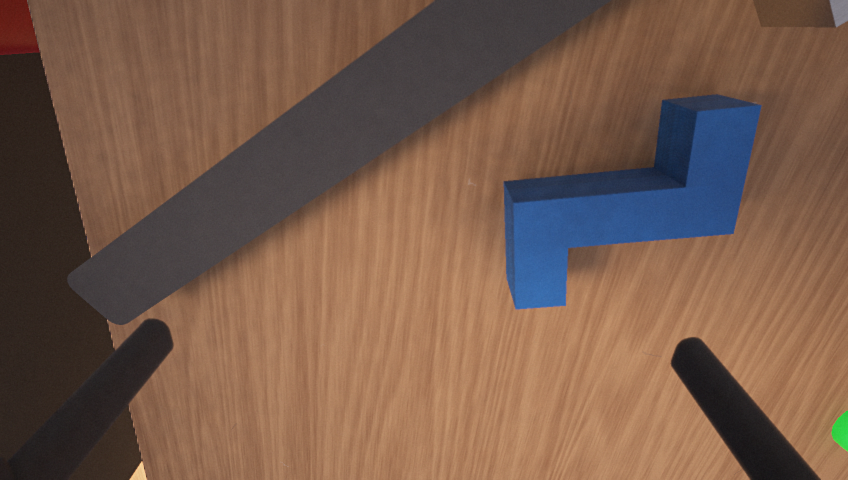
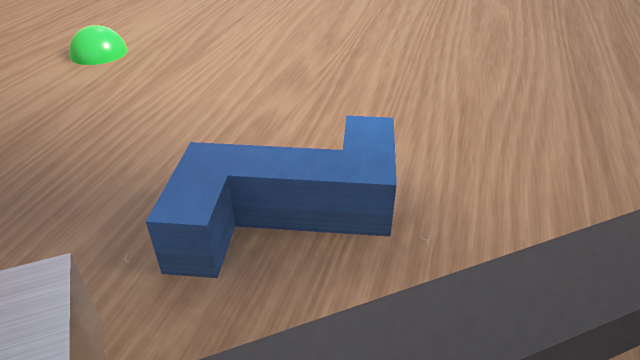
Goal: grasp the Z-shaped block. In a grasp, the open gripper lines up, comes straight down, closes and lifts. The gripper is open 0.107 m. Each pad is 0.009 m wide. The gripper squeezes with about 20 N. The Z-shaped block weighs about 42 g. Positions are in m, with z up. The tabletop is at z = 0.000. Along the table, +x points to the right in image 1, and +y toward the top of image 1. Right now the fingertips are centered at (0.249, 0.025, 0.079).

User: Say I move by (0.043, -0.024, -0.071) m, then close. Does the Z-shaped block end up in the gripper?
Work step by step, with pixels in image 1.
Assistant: Open fingertips: (399, 268) and (679, 278)
Their height above the table: 0.008 m
Way in: clear.
The fingers overlap it by 0.014 m from their tips.
Width at the pads: 0.018 m
Once gripped, the pads press on it about 10° from head-on.
Weight: about 42 g
Center of mass: (612, 206), 0.038 m horizontally from the middle of where it's gripped
The pads can hold that.
Answer: Yes.
